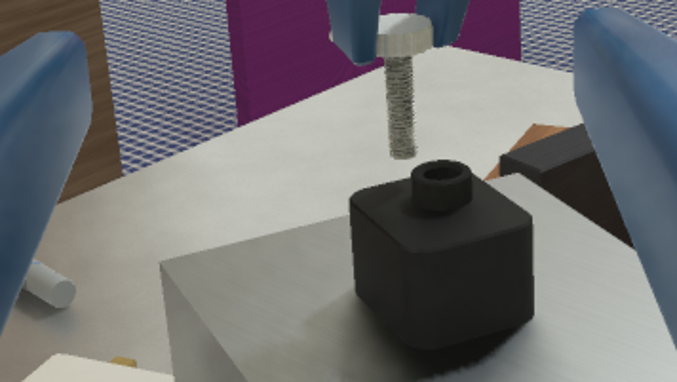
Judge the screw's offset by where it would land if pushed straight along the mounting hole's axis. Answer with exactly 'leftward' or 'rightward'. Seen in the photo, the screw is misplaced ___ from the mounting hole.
leftward

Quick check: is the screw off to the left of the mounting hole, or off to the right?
It's off to the left.

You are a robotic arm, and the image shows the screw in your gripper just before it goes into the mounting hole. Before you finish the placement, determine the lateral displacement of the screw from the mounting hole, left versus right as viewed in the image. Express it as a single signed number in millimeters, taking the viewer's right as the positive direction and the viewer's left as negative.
-7.6 mm

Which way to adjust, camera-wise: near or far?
Near.
